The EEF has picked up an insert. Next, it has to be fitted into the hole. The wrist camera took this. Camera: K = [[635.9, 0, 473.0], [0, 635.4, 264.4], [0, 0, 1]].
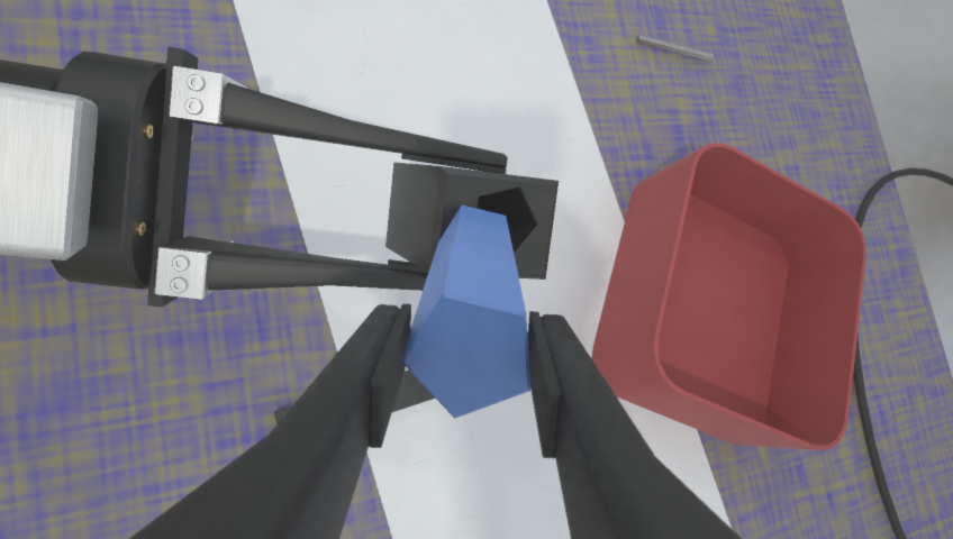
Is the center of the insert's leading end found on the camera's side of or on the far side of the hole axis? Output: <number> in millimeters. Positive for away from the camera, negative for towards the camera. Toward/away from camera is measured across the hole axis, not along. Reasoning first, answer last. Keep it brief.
Tip at (476, 239), hole at (504, 222)
Gap along the axis ≈ 5.2 mm
Pushed straight in, it lands at (471, 237)
Its miss has a component of 27.1 px towards the camera
Scale that way ≈ 2.37 px/mm
Offset = 27.1 / 2.37 = 11.4 mm
Answer: -11.4
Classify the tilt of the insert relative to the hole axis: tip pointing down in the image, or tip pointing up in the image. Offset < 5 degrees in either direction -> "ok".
up
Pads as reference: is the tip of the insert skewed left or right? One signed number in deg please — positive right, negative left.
0
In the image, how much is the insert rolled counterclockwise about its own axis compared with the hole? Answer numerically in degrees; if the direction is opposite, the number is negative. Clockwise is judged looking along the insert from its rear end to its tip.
-24
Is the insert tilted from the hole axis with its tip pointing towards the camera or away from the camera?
away
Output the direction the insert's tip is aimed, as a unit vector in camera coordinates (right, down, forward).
[0.01, -0.24, 0.97]
